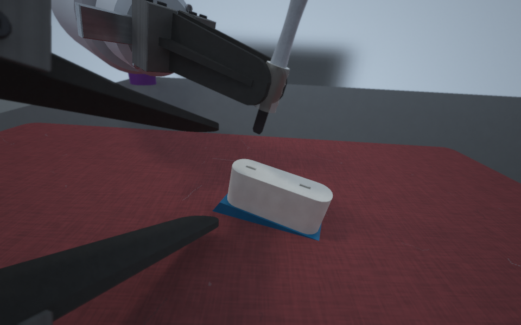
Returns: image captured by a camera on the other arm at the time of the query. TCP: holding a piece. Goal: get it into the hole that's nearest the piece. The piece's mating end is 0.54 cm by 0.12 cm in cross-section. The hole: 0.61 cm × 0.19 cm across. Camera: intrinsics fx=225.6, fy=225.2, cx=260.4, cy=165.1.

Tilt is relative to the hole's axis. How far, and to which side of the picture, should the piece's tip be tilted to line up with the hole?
6° to the right
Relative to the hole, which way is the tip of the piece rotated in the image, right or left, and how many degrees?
Left, 6 degrees
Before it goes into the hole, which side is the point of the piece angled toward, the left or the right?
It's angled toward the left.
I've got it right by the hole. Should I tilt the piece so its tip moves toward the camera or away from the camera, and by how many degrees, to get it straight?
Tip toward the camera, 2°
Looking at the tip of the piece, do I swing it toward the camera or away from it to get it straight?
Toward
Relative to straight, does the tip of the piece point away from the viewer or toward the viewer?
away
